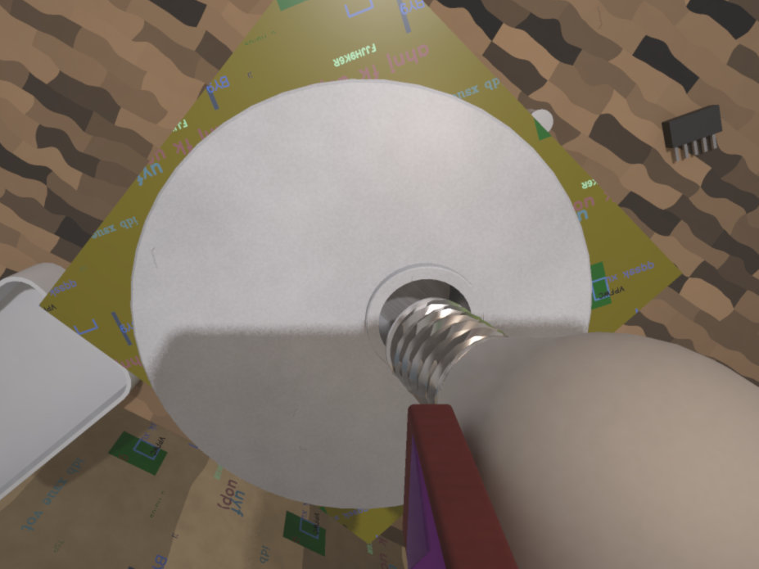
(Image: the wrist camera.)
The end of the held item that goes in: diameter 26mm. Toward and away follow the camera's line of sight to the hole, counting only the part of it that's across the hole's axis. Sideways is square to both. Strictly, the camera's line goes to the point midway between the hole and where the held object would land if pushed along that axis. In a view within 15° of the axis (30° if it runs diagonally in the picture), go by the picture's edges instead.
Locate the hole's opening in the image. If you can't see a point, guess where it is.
x=425, y=323
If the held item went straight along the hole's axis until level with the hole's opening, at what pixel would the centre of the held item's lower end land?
x=421, y=330
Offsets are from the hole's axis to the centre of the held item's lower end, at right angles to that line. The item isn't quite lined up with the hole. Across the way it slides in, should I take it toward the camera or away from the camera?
toward
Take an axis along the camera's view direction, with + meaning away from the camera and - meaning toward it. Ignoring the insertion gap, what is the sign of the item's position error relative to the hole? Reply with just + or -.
+
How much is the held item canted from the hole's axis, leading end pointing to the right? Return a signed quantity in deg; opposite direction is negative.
-19
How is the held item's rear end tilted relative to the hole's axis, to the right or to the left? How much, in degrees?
Right, 19°
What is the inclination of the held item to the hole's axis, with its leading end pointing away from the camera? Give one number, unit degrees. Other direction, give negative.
-10
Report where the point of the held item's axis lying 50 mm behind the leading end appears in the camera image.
x=580, y=467
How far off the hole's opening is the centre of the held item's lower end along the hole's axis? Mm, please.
6 mm
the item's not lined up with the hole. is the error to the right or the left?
to the left
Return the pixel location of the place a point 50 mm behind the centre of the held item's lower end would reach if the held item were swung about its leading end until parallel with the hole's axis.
x=481, y=476
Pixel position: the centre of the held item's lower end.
x=425, y=339
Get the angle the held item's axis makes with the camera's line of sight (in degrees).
42°
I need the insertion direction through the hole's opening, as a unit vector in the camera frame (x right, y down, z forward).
[0.00, -0.27, 0.96]
